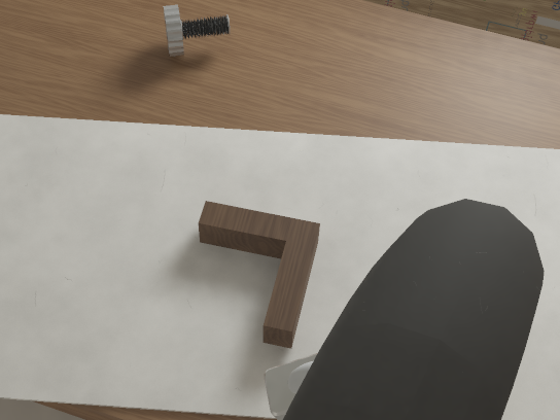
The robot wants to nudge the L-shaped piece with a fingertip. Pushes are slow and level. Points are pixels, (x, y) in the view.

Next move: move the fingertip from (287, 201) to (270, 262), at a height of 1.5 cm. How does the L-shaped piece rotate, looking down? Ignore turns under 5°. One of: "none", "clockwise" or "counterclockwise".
none
